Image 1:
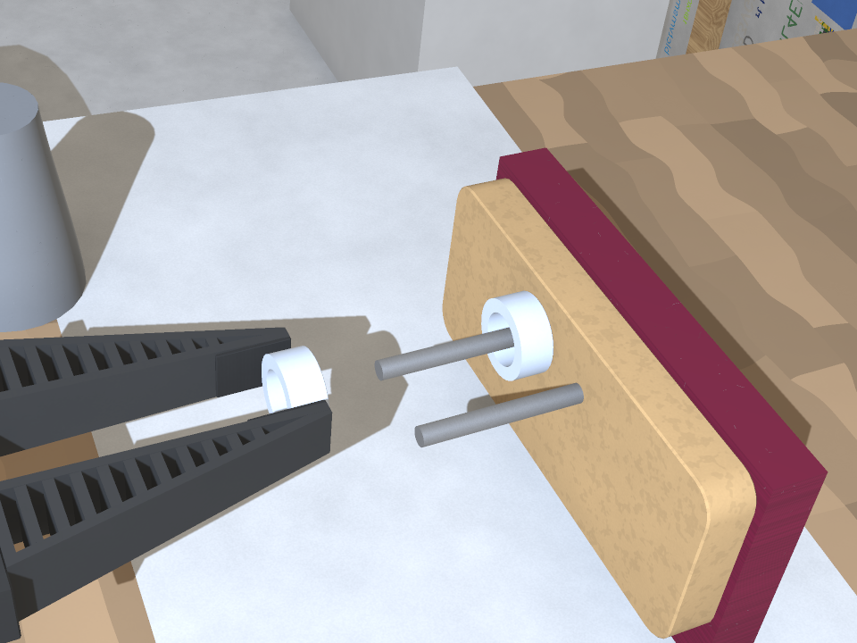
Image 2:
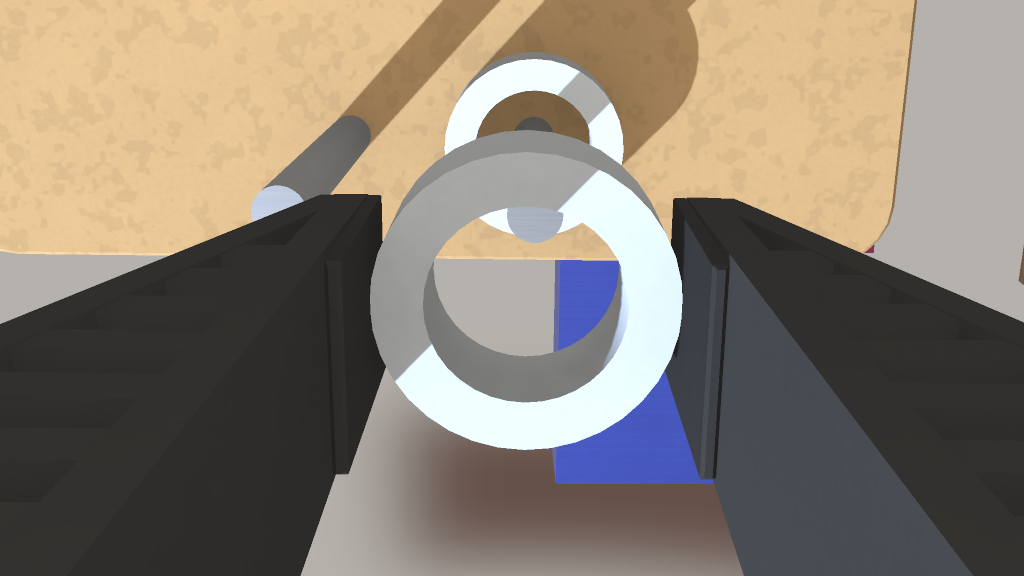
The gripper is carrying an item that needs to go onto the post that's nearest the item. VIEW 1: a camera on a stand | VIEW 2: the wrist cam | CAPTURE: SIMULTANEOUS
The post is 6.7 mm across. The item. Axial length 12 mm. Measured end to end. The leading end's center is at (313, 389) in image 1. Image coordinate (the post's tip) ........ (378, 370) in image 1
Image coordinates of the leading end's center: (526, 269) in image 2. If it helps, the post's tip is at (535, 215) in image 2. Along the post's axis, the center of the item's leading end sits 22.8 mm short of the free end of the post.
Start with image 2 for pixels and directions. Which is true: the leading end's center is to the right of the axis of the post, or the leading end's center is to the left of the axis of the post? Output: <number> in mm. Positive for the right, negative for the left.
-1.0
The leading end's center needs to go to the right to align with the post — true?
yes
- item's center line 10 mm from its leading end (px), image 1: (283, 396)
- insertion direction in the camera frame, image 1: [0.90, -0.22, 0.38]
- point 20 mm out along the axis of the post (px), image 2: (536, 261)
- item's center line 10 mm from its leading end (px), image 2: (525, 300)
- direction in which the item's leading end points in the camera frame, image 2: [0.01, -0.30, 0.95]
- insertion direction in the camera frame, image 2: [0.02, -0.30, 0.96]
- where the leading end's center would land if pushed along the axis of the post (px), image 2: (526, 216)
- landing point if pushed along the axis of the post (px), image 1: (380, 372)
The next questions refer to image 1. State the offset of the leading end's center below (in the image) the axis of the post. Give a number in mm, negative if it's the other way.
0.7
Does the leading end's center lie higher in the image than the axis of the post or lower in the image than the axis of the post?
lower
